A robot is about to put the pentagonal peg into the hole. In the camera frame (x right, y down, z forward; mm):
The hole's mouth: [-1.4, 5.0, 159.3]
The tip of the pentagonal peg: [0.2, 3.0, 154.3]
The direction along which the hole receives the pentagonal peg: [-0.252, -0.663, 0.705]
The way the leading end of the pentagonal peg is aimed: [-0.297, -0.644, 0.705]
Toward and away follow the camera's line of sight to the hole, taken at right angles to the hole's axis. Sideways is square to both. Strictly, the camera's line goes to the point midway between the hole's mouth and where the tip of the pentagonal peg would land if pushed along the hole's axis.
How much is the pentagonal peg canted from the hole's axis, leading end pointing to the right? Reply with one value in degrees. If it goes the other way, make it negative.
-3
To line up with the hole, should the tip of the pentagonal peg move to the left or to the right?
left
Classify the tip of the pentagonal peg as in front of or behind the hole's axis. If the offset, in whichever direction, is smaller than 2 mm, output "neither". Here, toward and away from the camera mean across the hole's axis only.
in front
